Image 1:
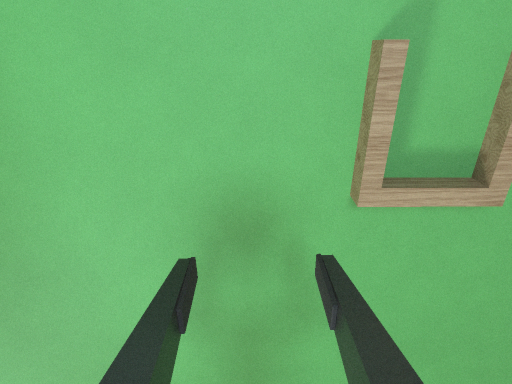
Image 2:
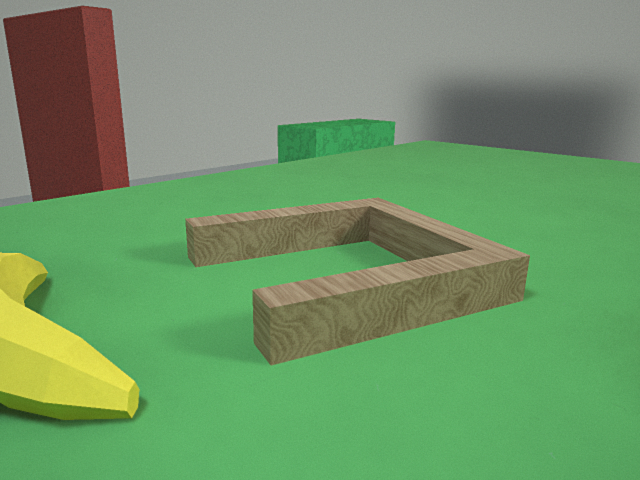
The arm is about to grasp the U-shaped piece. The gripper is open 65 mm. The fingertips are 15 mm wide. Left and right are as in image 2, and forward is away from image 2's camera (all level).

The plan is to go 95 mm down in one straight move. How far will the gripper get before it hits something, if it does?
All the way
